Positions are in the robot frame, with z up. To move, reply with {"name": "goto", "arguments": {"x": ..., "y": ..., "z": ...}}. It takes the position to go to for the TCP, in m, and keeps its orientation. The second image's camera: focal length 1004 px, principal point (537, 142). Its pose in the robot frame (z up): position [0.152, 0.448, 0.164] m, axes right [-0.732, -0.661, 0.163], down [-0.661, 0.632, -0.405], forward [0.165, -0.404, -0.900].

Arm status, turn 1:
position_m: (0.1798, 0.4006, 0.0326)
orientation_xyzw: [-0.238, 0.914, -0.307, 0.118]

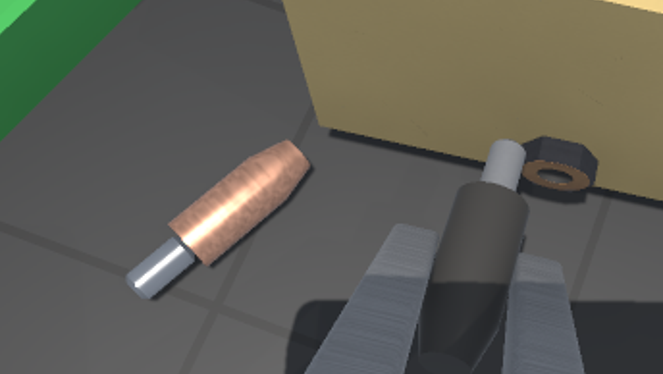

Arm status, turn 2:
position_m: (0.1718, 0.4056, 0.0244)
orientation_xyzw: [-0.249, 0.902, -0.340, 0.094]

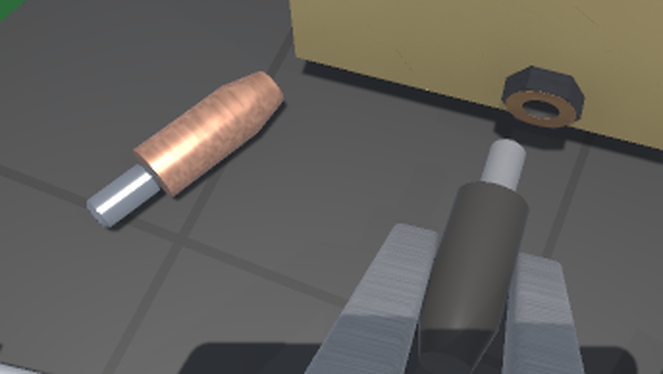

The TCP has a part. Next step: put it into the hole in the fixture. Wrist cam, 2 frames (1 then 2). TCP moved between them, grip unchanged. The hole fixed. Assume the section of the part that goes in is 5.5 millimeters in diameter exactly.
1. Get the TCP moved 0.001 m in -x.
{"name": "goto", "arguments": {"x": 0.1708, "y": 0.4056, "z": 0.0244}}
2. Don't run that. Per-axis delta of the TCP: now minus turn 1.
(-0.0080, 0.0050, -0.0082)
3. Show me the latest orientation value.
[-0.249, 0.902, -0.340, 0.094]
